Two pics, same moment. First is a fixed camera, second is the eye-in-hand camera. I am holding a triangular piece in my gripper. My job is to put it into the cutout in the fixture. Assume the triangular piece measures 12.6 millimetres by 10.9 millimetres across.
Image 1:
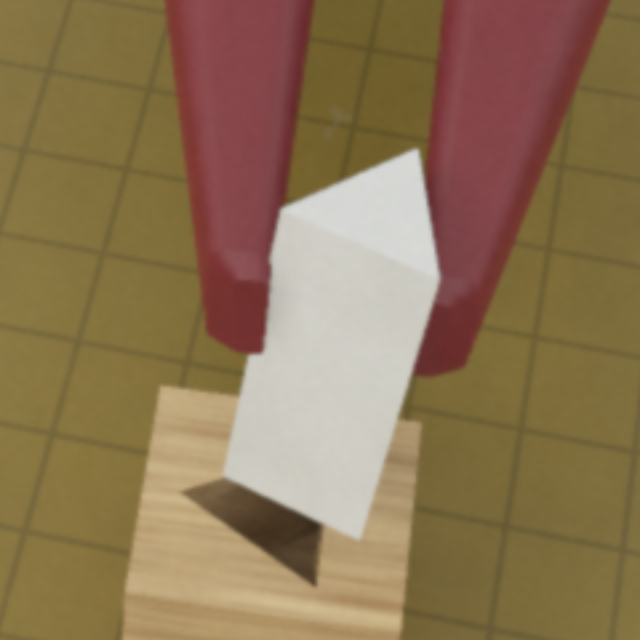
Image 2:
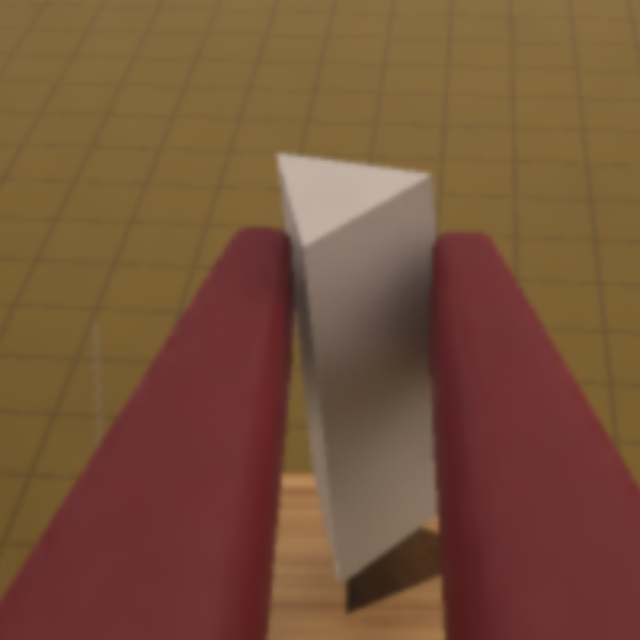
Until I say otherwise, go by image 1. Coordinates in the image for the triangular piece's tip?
[308, 476]

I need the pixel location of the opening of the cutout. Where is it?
[276, 506]

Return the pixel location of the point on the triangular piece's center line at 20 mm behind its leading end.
[347, 331]

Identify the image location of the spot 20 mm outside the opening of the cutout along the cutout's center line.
[294, 380]

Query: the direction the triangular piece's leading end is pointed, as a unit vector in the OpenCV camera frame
[-0.08, 0.63, 0.77]

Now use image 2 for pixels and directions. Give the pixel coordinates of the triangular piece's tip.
[367, 520]

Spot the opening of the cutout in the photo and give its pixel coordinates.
[394, 553]

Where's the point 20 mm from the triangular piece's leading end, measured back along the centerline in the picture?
[351, 339]

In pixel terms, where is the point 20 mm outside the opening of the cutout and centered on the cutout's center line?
[395, 365]

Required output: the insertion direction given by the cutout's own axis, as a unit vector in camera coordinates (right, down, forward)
[0.02, 0.90, 0.43]

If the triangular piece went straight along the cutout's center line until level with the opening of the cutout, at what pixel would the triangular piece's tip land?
[368, 559]

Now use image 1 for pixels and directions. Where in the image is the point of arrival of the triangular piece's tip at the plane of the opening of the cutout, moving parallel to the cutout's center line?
[304, 502]

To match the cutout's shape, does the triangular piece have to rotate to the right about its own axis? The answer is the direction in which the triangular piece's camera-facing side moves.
no

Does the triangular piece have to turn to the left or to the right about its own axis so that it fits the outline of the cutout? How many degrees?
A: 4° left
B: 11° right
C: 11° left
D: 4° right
C

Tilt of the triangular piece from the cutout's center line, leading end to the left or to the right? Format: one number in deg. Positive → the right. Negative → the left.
-3

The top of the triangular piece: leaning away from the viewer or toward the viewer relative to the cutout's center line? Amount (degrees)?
5° away

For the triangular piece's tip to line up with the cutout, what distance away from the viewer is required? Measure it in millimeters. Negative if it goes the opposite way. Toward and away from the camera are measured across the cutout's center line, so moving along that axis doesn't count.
-1

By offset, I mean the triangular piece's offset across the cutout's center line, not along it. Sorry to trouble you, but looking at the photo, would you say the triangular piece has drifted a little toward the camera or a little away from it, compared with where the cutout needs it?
away
